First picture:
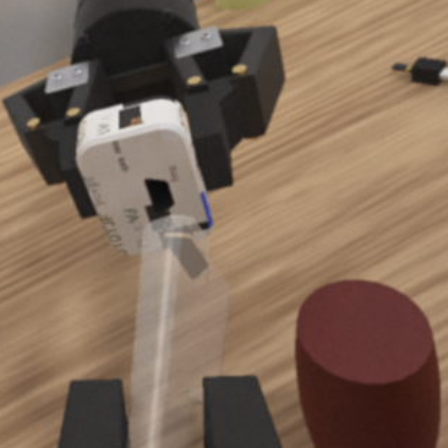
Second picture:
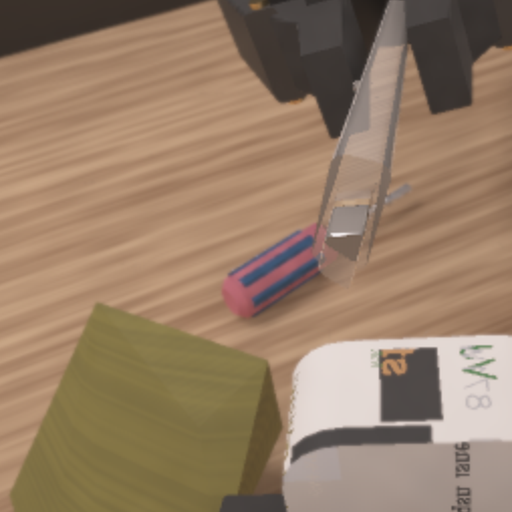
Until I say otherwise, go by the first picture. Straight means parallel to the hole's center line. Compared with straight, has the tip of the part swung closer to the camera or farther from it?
farther

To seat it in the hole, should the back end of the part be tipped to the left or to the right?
right

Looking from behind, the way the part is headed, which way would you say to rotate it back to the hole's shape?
Clockwise.

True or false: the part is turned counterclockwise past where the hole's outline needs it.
True

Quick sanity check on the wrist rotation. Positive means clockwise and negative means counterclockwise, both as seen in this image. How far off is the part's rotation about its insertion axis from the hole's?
-15.7°

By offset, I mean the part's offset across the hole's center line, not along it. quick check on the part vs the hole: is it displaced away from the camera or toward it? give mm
toward the camera, 12 mm

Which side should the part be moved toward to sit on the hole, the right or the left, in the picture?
left

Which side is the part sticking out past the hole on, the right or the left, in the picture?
right

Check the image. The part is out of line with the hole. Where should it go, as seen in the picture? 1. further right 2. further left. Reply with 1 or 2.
2
